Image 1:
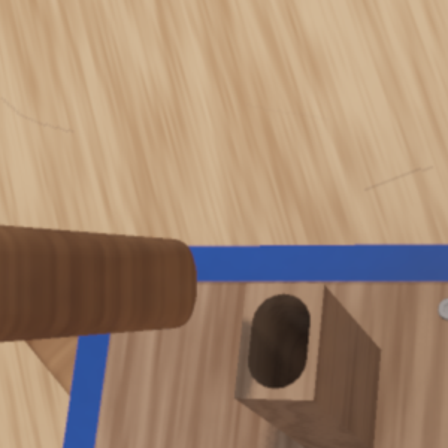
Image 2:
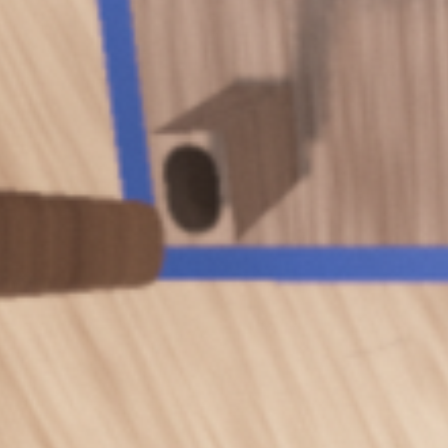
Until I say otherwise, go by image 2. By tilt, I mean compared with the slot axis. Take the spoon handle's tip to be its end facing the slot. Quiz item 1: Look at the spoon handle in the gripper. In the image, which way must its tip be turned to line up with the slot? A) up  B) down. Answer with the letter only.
A
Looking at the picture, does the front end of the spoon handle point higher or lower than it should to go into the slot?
lower
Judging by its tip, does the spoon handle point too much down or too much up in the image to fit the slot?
down
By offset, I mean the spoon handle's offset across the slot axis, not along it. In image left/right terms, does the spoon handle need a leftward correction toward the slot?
Yes
